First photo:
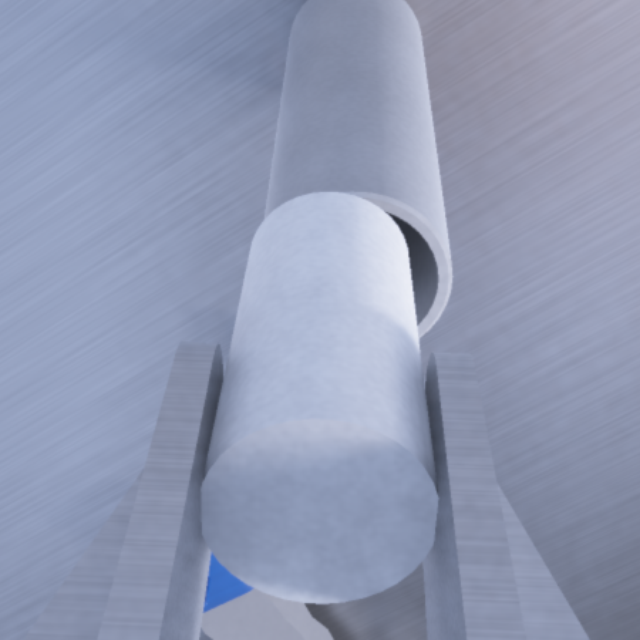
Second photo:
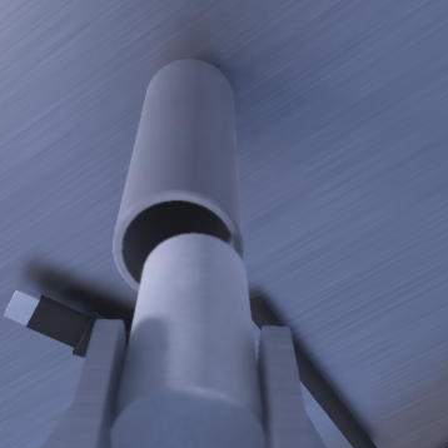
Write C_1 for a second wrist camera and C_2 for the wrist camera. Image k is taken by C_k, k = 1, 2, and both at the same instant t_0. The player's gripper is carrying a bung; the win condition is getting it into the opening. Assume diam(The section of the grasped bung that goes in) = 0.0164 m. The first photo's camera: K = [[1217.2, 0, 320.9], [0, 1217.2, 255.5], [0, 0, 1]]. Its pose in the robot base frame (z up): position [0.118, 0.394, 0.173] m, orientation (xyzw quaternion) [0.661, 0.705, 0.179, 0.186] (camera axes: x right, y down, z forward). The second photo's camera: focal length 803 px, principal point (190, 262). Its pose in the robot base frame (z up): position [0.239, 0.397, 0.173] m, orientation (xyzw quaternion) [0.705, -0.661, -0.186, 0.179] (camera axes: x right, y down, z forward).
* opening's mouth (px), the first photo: (354, 280)
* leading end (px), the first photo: (328, 262)
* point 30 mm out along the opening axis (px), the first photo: (353, 476)
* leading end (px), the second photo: (194, 279)
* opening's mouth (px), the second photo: (177, 251)
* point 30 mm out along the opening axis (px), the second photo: (167, 375)
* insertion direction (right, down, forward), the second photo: [0.03, -0.50, 0.87]
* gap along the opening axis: 0.0024 m
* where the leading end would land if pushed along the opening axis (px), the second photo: (194, 271)
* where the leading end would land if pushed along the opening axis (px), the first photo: (329, 250)
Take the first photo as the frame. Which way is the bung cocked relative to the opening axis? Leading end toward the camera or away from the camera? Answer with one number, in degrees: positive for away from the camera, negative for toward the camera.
0
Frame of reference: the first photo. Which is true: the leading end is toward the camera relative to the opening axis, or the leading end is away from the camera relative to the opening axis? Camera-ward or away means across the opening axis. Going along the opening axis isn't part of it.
toward
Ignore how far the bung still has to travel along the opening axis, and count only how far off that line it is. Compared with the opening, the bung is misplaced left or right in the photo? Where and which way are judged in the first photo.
Left
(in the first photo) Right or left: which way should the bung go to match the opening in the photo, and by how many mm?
Right, 2.6 mm
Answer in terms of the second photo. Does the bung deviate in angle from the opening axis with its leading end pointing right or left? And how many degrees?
0°
